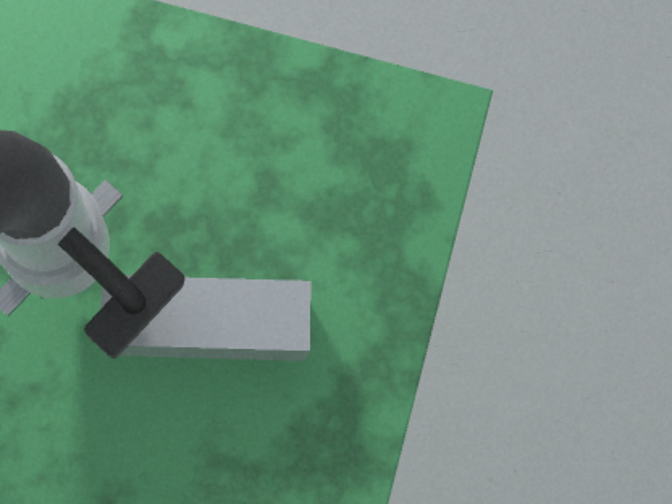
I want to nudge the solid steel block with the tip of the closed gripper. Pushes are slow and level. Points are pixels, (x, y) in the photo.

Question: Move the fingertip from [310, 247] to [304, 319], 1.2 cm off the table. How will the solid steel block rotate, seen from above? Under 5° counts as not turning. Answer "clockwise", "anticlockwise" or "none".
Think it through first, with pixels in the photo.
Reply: In the photo, it goes mostly down.
The center of mass is at [205, 319].
The push's line passes right of the center of mass.
Pushing down, right of the center of mass, turns it clockwise.
Answer: clockwise
